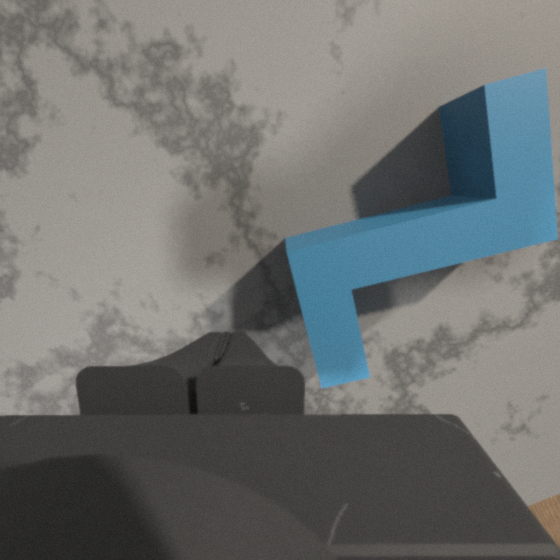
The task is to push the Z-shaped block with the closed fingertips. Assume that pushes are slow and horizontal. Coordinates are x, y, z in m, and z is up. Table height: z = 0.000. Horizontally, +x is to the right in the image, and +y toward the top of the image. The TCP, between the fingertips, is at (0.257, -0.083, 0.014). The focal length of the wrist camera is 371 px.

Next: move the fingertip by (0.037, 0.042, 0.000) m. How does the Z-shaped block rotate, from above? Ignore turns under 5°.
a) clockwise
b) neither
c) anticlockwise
a

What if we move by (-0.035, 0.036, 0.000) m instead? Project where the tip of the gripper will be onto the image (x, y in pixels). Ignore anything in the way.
(129, 255)
